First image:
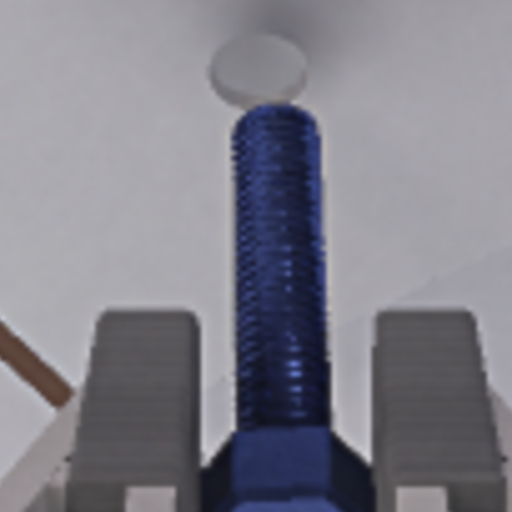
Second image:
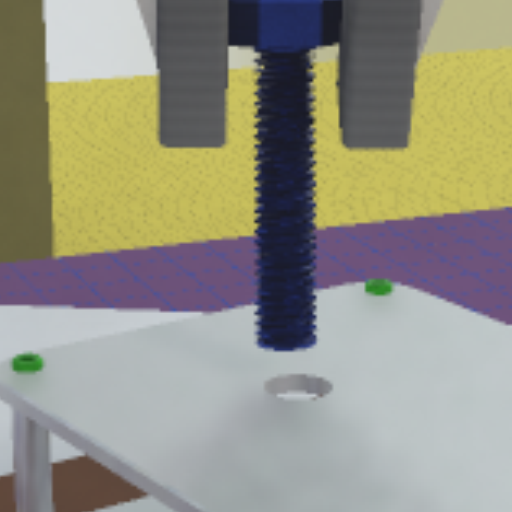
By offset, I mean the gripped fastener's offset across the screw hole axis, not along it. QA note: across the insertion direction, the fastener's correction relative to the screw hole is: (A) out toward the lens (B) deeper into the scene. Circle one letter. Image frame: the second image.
A

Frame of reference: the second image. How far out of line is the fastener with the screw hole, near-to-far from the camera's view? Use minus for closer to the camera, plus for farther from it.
+2.8 mm

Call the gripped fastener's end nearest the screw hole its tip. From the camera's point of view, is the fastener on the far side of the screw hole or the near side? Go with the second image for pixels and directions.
The far side

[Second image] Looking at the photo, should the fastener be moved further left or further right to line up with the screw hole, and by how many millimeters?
Further right, 1.7 mm

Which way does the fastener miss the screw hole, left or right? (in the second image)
left

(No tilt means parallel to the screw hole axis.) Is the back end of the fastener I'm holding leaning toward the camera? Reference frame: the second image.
No.

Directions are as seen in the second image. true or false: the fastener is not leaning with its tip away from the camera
true
